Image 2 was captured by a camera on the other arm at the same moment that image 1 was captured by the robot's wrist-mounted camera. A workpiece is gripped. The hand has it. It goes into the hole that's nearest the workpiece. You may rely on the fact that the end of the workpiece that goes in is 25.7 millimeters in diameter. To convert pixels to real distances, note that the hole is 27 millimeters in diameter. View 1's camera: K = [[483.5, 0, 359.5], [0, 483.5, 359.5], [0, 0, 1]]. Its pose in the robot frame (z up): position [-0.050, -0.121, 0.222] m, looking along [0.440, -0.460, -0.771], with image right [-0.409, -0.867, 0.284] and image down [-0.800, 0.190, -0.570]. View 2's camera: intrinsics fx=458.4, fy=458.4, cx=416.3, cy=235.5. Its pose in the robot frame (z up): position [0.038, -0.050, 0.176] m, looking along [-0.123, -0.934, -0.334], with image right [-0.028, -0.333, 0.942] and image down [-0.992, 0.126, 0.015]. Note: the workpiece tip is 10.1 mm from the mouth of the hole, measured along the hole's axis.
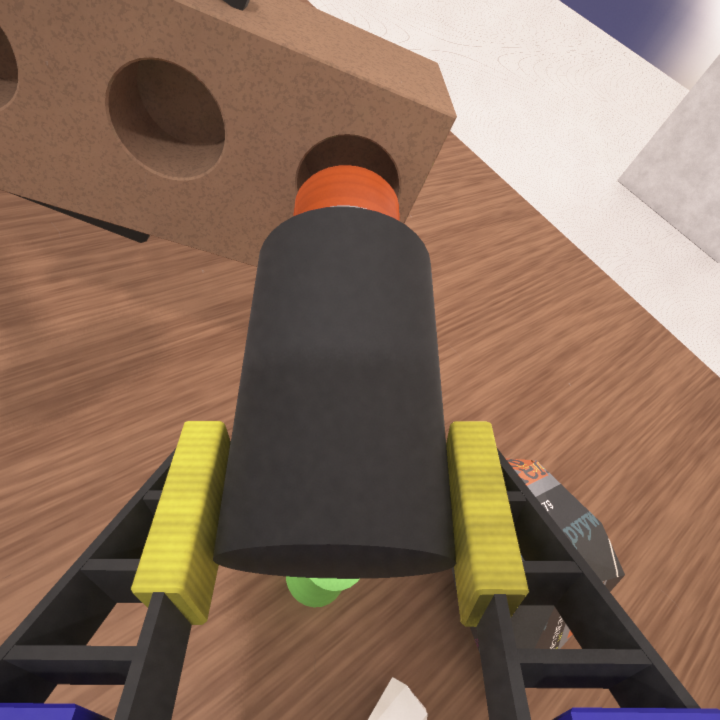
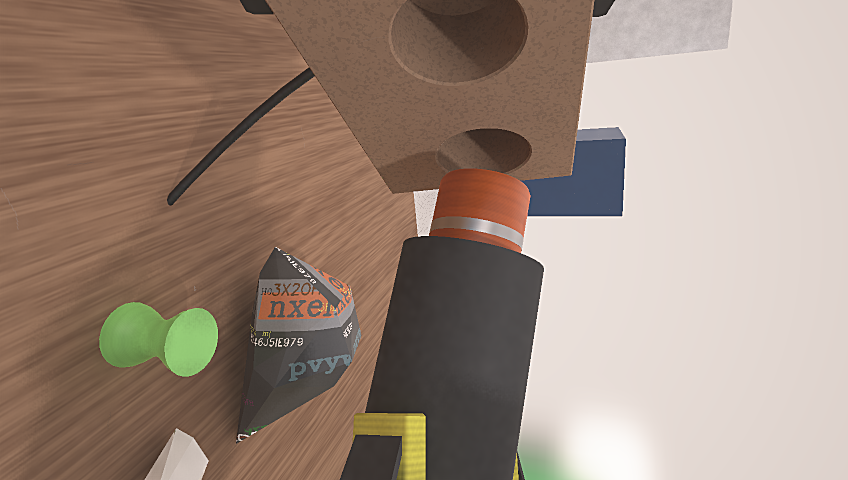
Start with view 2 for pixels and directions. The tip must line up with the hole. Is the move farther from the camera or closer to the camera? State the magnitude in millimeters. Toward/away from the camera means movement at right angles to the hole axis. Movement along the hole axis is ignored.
farther, 0.1 mm
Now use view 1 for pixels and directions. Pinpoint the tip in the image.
[347, 207]
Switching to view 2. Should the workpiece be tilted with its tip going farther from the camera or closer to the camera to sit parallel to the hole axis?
farther
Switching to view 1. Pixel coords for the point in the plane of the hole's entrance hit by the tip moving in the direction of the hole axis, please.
[348, 187]
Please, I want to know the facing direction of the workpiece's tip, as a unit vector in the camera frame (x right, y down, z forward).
[0.01, -0.86, 0.50]
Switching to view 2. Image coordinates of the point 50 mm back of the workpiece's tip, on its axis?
[451, 364]
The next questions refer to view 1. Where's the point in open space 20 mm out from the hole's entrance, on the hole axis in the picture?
[346, 229]
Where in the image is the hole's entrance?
[348, 189]
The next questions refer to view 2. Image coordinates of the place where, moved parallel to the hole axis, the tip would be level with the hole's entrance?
[483, 155]
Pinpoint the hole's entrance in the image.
[482, 156]
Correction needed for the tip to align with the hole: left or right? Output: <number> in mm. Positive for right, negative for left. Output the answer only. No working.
-0.3
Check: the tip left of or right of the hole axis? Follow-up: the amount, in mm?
right, 0.3 mm
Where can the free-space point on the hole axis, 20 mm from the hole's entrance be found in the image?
[485, 218]
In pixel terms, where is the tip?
[485, 186]
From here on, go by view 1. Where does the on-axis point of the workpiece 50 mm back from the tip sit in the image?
[341, 386]
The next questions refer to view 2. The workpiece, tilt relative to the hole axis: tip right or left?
right
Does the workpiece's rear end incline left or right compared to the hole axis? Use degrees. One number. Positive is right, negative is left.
-12
